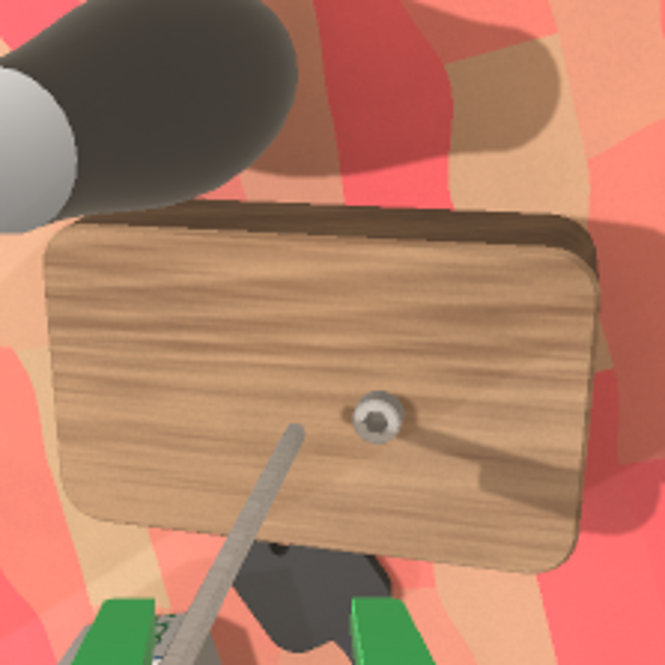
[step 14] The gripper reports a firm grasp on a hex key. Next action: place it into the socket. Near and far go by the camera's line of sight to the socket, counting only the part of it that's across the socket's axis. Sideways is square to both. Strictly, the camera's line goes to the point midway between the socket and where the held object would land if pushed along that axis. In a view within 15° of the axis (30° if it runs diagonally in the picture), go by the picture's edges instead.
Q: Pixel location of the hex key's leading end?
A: [295, 432]
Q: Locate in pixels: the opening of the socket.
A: [375, 423]
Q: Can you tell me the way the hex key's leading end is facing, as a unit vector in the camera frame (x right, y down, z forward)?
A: [0.26, -0.35, 0.90]
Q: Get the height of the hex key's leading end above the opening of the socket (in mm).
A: 6.6 mm
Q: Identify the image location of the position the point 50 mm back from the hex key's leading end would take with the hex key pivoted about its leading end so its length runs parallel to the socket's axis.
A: [192, 619]
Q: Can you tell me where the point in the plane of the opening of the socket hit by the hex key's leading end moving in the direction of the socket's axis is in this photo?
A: [305, 414]
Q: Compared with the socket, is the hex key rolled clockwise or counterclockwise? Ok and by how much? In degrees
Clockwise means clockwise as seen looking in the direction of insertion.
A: Hard to tell from this view: probably between 7° clockwise and 28° counterclockwise. I'd look again from closer, or from another side.
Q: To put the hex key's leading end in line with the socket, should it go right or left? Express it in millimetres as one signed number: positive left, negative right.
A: -10.4
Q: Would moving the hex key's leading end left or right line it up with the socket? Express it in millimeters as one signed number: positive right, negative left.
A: 10.4
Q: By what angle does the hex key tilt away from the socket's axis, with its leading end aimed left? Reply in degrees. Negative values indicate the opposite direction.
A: 1
